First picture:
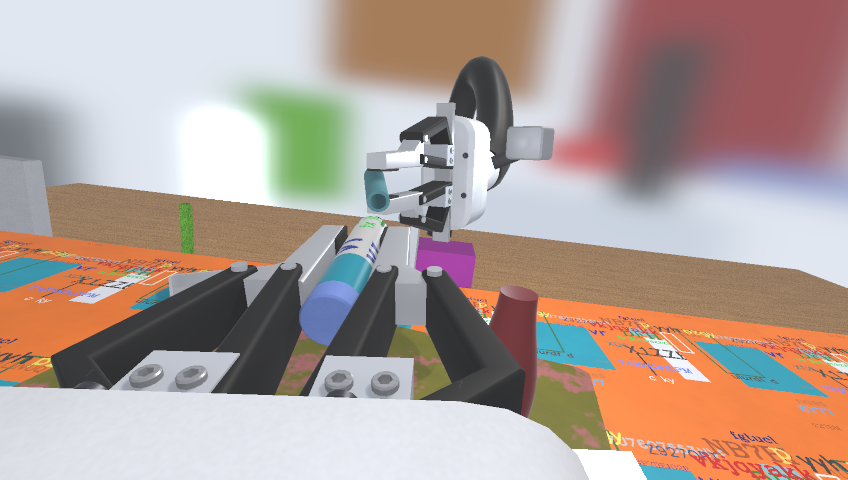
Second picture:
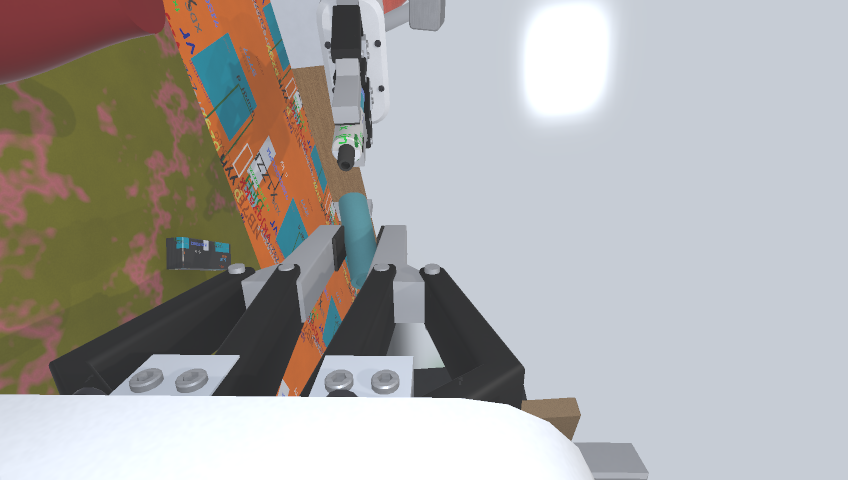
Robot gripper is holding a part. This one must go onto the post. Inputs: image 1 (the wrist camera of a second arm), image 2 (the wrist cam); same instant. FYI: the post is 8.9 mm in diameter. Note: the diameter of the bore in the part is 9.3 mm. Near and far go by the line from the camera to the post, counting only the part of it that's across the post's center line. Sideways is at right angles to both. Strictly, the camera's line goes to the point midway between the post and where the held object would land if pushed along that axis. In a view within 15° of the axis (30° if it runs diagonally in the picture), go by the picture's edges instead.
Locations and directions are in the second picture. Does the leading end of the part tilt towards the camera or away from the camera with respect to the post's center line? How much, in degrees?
10° towards
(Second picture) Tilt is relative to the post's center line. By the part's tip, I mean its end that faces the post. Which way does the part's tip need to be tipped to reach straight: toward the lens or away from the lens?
Away from the lens, by 10°.
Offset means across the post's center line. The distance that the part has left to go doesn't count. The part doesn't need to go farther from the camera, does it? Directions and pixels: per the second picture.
No, it doesn't.
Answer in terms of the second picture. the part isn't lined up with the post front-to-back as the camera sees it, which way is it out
back, away from the camera
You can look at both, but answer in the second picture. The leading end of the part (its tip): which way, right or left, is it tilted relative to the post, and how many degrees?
Left, 11°
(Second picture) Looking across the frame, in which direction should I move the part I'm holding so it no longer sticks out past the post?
To the left.
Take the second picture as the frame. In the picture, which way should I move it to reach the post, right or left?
left
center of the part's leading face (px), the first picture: (378, 201)
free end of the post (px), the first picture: (376, 223)
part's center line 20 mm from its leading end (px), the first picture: (376, 188)
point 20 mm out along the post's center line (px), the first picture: (381, 212)
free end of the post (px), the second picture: (345, 165)
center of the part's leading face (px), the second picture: (352, 201)
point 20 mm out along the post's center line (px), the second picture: (343, 188)
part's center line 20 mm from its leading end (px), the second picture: (358, 235)
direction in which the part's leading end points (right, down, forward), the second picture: [-0.24, -0.79, 0.56]
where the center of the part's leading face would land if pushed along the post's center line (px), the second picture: (354, 169)
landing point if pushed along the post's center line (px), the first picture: (370, 214)
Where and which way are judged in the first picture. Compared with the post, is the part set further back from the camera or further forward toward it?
Further forward
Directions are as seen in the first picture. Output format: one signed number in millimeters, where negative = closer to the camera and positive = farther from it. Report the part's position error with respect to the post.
-2
